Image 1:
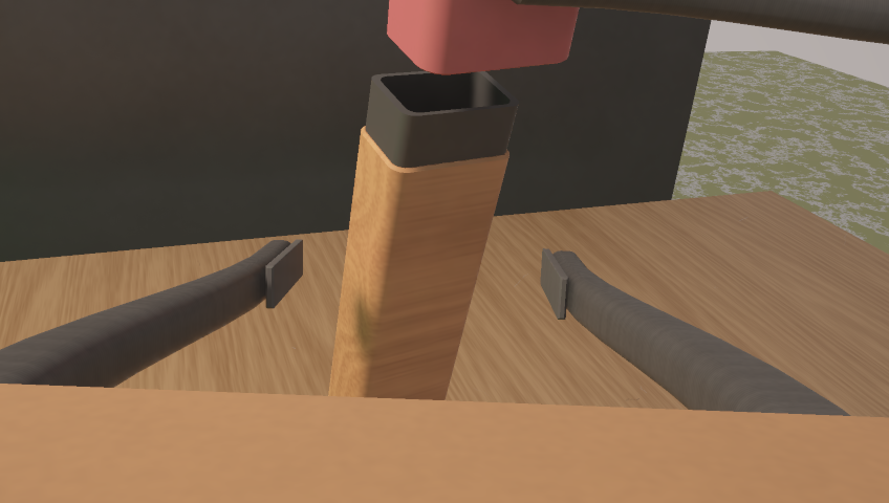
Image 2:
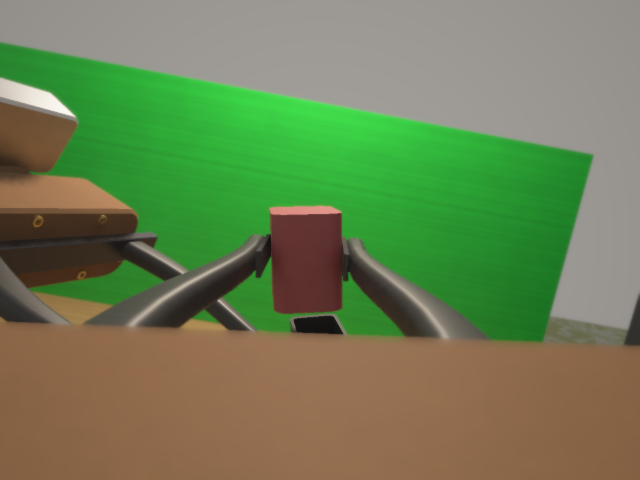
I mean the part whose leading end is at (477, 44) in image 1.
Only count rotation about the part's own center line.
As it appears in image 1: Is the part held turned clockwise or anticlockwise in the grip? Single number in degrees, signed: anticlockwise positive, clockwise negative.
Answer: 7
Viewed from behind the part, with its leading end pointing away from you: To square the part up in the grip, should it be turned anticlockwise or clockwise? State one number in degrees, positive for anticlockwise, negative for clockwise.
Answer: -7
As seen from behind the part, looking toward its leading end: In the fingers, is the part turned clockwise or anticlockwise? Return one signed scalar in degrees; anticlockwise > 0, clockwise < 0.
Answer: 7
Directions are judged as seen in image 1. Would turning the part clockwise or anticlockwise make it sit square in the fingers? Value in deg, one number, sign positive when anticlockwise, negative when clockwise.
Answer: -7
